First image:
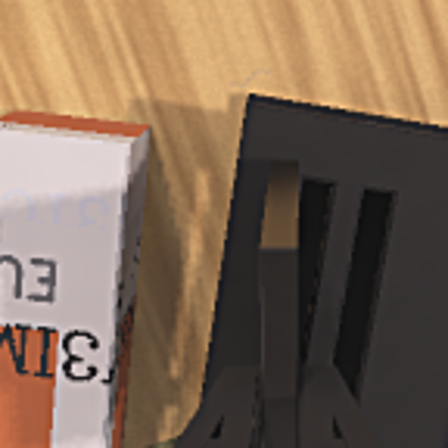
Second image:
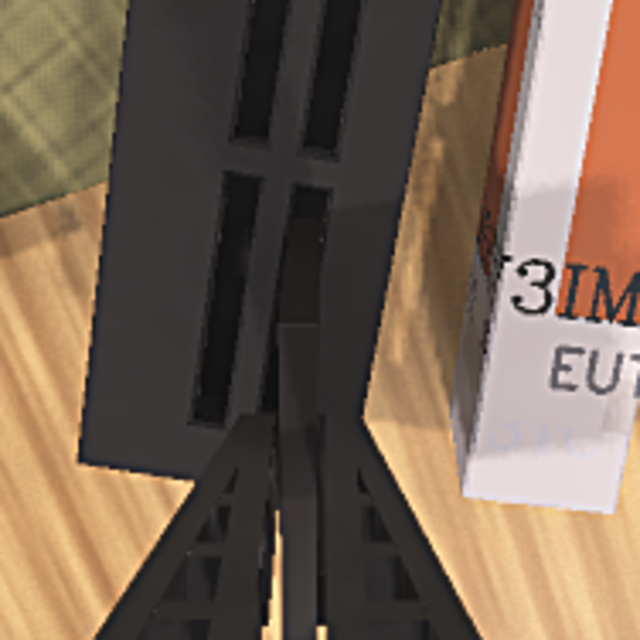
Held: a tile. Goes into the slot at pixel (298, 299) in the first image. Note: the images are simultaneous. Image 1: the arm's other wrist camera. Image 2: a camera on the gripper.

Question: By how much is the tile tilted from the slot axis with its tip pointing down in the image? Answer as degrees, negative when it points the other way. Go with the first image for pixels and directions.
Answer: -4

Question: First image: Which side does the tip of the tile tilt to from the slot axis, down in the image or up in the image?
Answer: up

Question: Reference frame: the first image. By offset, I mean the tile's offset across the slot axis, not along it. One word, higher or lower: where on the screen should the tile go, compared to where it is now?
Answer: lower

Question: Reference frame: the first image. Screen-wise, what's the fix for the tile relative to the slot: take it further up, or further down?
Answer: Take it further down on the screen.

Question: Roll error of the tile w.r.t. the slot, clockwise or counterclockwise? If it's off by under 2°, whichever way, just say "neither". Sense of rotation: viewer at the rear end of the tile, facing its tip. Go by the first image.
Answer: counterclockwise
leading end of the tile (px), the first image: [285, 278]
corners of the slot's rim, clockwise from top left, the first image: [303, 179], [332, 184], [293, 413], [265, 409]
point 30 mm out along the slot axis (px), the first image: [301, 343]
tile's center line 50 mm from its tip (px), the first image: [280, 381]
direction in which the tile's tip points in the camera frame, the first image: [-0.01, -0.33, 0.95]
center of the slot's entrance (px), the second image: [291, 316]
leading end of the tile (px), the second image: [305, 346]
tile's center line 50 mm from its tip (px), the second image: [300, 466]
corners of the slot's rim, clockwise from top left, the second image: [296, 186], [329, 192], [287, 436], [256, 431]
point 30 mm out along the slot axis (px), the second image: [282, 391]
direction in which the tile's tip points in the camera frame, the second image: [-0.01, -0.33, 0.95]
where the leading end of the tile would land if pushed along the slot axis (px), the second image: [306, 341]
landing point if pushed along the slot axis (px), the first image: [285, 275]

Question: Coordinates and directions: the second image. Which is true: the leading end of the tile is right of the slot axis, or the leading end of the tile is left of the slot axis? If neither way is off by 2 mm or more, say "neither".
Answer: right

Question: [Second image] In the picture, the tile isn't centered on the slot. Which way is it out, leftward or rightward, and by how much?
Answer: Rightward, 2.4 mm
